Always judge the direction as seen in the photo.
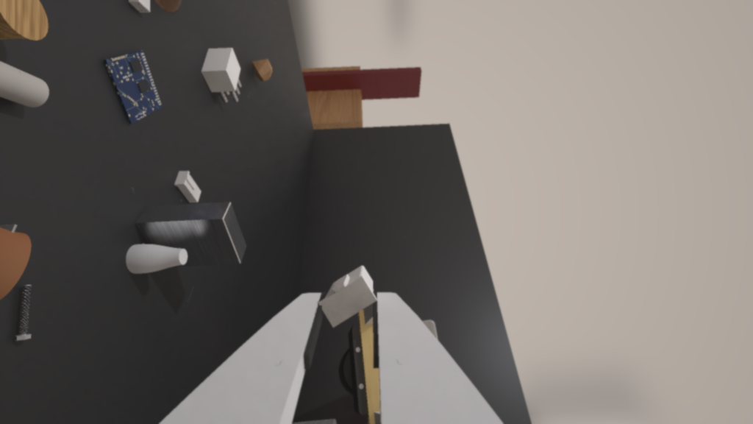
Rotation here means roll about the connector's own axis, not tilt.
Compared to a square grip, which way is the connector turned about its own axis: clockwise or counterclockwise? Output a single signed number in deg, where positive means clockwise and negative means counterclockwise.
-31
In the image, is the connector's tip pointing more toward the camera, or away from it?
away
